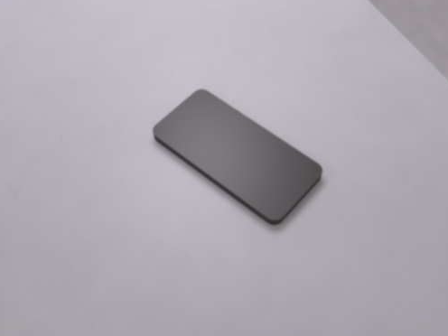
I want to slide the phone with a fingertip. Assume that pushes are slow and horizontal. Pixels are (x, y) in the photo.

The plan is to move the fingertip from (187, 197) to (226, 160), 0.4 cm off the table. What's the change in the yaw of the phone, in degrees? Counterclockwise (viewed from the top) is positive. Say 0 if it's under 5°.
0
